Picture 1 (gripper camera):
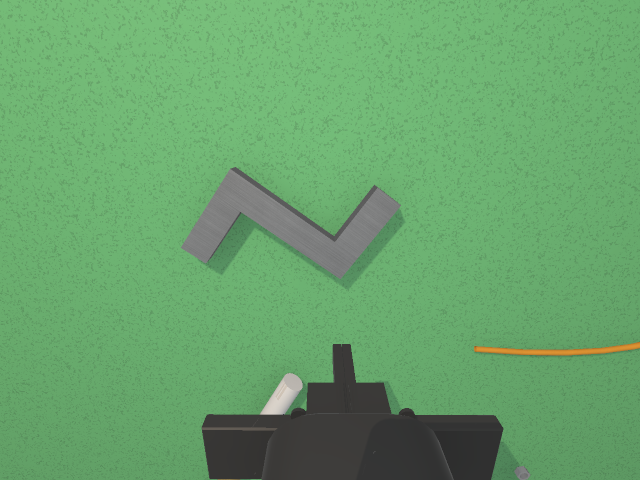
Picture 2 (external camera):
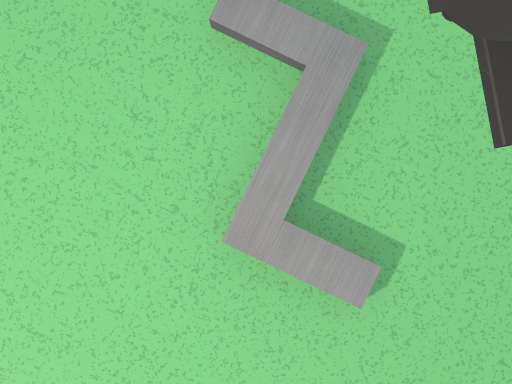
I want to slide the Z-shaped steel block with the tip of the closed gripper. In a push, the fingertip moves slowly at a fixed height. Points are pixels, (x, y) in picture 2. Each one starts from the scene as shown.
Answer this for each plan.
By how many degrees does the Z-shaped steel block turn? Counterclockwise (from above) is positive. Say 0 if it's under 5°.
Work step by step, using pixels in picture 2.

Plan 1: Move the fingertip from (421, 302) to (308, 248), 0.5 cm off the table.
Center of mass: (293, 144)
Looking along the push, its line passes 3.5 cm left of the center of mass.
Pushing on the left turns it clockwise.
Answer: -15

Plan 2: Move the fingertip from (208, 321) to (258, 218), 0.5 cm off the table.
Center of mass: (293, 144)
The line of the push goes through the center of mass.
That leaves almost no lever to turn it.
Answer: 0

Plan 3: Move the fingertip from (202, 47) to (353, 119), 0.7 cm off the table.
Center of mass: (293, 144)
Looking along the push, its line passes 1.9 cm left of the center of mass.
Pushing on the left turns it clockwise.
Answer: -27

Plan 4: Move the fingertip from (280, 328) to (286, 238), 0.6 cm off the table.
Center of mass: (293, 144)
The line of the push goes through the center of mass.
That leaves almost no lever to turn it.
Answer: 0

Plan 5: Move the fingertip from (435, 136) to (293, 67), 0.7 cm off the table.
Center of mass: (293, 144)
Looking along the push, its line passes 2.7 cm right of the center of mass.
Pushing on the right turns it counterclockwise.
Answer: 24
